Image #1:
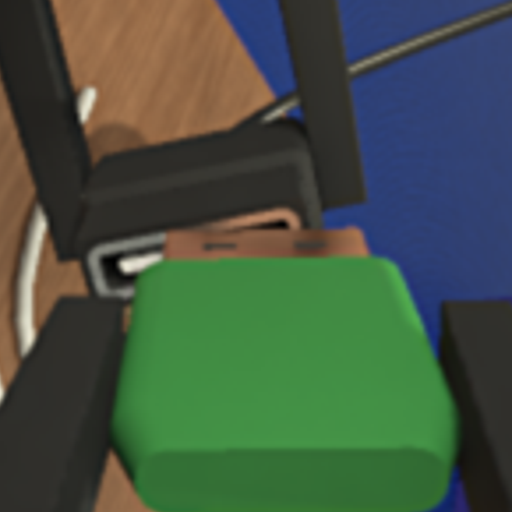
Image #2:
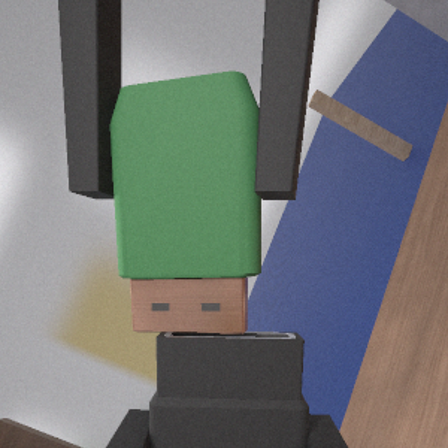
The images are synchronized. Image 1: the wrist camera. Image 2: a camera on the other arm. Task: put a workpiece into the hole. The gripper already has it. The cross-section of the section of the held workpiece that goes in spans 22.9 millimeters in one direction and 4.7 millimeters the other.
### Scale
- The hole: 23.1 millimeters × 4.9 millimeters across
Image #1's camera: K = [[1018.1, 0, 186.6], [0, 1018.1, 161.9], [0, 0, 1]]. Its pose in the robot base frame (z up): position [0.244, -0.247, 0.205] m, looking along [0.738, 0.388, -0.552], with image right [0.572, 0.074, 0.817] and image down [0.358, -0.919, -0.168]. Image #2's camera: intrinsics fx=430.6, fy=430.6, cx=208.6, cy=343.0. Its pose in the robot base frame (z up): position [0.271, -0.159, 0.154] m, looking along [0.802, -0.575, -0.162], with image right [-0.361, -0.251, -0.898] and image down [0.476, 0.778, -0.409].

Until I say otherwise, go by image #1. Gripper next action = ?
Roll the workpiece 11.8 degrees counterclockwise, as seen from its tail end. Move the workpiece 8 mm left and 2 mm away from the camera. Then slide it straight in.
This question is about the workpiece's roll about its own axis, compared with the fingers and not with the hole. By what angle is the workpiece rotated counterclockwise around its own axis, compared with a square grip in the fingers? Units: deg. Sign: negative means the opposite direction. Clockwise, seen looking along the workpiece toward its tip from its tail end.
0.0
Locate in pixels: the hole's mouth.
x=196, y=255
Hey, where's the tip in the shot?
x=263, y=247
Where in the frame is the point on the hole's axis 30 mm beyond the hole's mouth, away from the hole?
x=179, y=389
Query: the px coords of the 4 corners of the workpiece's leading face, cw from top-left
x=164, y=230, x=362, y=227, x=360, y=264, x=165, y=267
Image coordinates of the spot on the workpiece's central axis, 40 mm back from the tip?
x=286, y=445
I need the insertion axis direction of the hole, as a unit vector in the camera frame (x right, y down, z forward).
[0.06, -0.32, 0.95]
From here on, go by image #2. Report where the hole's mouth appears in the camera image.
x=229, y=334
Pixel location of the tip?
x=189, y=331
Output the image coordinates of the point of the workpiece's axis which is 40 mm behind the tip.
x=182, y=114
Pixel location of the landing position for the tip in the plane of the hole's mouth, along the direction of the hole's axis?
x=189, y=333
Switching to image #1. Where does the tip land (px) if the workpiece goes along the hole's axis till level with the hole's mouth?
x=263, y=245
